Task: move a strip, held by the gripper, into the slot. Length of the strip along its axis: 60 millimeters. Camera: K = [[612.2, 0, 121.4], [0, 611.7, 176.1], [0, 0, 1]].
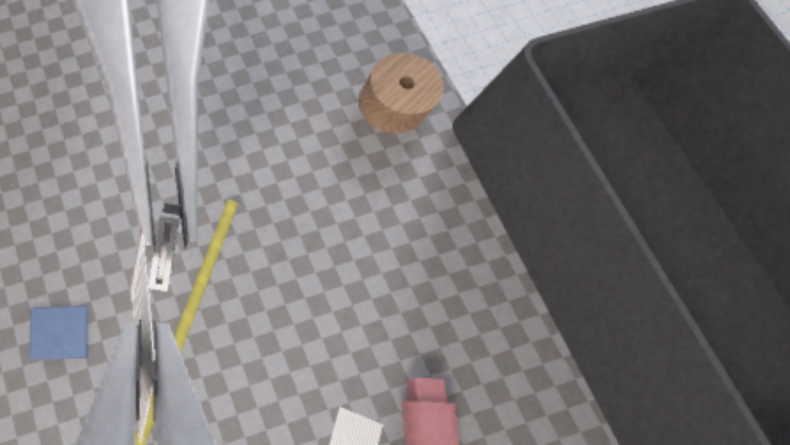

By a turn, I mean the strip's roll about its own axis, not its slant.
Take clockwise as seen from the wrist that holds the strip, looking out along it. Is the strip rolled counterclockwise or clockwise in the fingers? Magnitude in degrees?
9° clockwise
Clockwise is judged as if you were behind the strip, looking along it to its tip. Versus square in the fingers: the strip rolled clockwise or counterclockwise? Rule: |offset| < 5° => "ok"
clockwise
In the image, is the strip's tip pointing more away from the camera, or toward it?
away
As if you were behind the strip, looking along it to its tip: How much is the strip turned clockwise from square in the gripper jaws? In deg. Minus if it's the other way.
9
